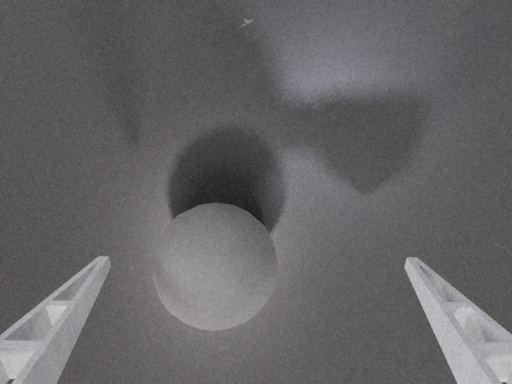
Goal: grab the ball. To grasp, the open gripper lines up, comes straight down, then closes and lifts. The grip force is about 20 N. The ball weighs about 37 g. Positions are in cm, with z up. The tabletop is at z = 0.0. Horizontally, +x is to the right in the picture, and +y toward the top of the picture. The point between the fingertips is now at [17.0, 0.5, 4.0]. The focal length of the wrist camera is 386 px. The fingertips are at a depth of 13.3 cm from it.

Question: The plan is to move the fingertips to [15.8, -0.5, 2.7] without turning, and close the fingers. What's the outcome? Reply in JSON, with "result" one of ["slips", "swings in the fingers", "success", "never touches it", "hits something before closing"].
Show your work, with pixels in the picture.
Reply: Open fingertips: [96, 258] and [359, 259]
Their height above the table: 2.7 cm
Way in: clear.
The fingers overlap it by 2.2 cm from their tips.
Width at the pads: 4.8 cm
Once gripped, the pads press on it about 15° from head-on.
Weight: about 37 g
Center of mass: [215, 264], 0.5 cm horizontally from the middle of where it's gripped
The pads can hold that.
Answer: {"result": "success"}

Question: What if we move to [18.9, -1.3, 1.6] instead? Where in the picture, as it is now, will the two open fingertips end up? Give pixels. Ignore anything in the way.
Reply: [182, 259] and [424, 260]

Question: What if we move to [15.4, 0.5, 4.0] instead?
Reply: [63, 261] and [358, 262]

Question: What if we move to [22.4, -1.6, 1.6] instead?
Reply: [265, 266] and [504, 267]
